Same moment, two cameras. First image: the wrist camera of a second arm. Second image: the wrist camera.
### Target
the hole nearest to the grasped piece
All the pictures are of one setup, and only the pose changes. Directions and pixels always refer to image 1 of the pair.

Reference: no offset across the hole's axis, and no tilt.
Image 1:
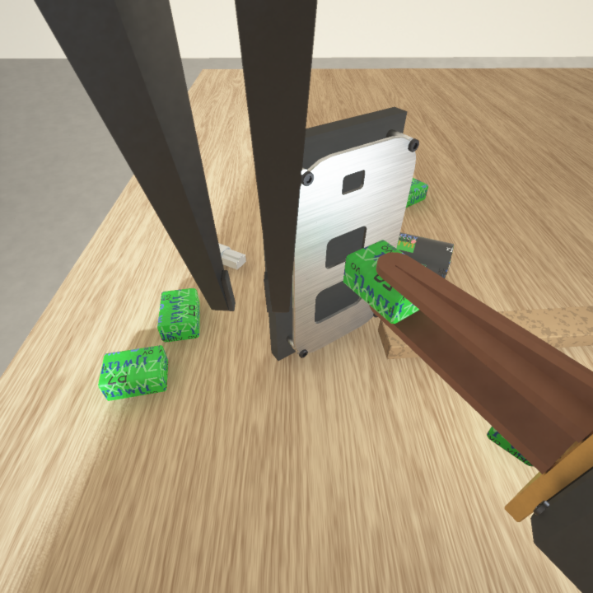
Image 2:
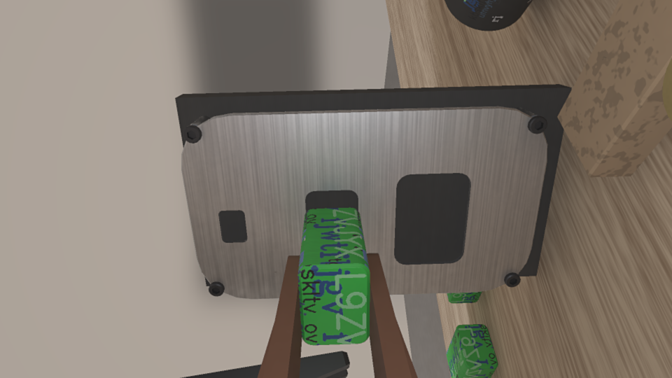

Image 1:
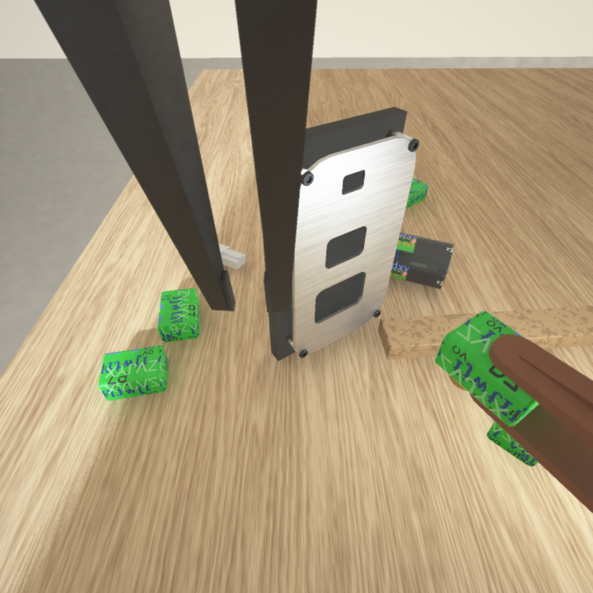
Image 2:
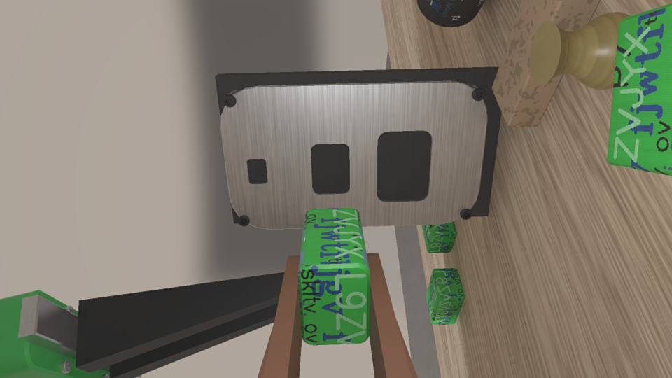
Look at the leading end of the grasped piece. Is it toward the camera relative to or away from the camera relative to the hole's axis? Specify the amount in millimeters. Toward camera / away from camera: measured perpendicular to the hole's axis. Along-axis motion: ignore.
0 mm

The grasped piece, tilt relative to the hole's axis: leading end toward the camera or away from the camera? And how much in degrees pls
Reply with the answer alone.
0°

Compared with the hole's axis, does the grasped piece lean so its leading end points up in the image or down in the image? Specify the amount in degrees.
0°

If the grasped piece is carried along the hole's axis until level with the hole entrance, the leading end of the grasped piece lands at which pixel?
(345, 248)
